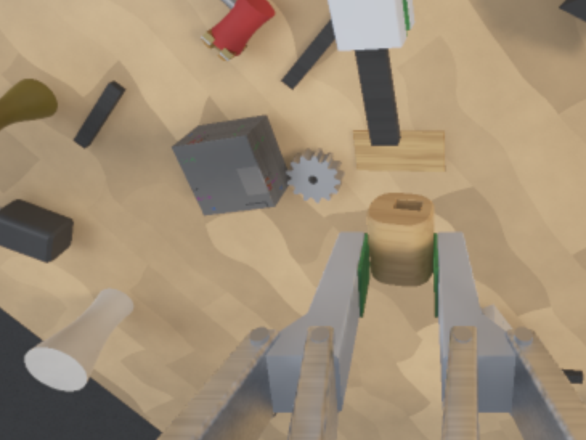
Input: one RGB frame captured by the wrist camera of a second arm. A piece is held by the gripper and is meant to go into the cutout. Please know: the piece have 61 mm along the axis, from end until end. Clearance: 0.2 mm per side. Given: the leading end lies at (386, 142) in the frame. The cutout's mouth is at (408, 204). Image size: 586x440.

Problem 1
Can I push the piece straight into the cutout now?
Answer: Not yet. Swing the piece's rear end 5° right and 2° away from the camera, pivoting on its leading end. Twist it 3° clockwise, as seen from its rear end. Move the piece 7 mm right and 5 mm toward the camera. Then guide it straight in.
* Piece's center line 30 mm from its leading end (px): (373, 60)
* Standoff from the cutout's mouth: 22 mm
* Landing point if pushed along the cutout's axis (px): (389, 197)
